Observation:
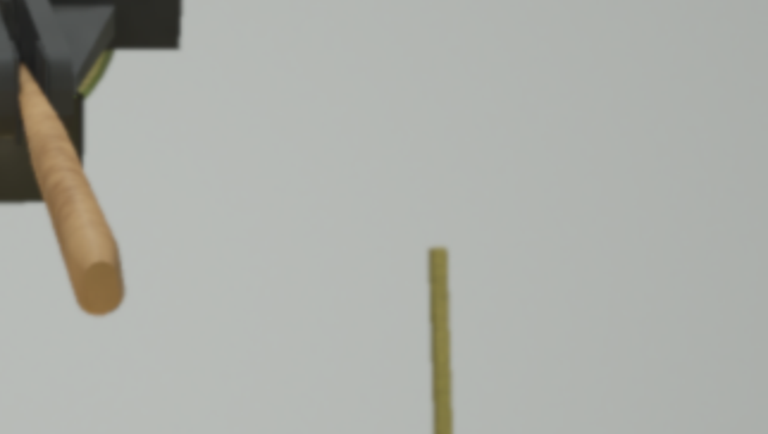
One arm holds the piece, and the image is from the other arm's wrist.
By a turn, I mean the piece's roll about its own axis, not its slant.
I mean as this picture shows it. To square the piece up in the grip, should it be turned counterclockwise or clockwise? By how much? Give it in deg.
Clockwise, 10 degrees

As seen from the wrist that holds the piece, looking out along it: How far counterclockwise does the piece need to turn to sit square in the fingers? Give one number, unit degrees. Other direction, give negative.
10

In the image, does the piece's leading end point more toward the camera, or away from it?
Toward
